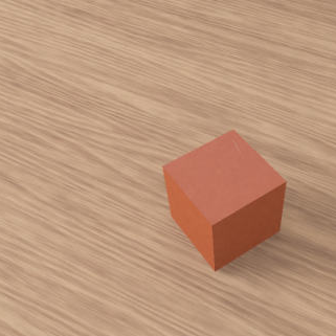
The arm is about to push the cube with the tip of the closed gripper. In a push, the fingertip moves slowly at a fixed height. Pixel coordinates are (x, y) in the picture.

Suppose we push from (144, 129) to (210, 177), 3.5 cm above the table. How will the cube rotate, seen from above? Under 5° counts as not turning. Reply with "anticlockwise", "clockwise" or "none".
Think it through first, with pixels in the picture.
In the picture, it goes mostly right.
The center of mass is at (224, 200). Projected to the push's height, it's at (223, 188).
The push's line passes through the center of mass.
Pushing right, through the center of mass, slides it with almost no turn.
Answer: none
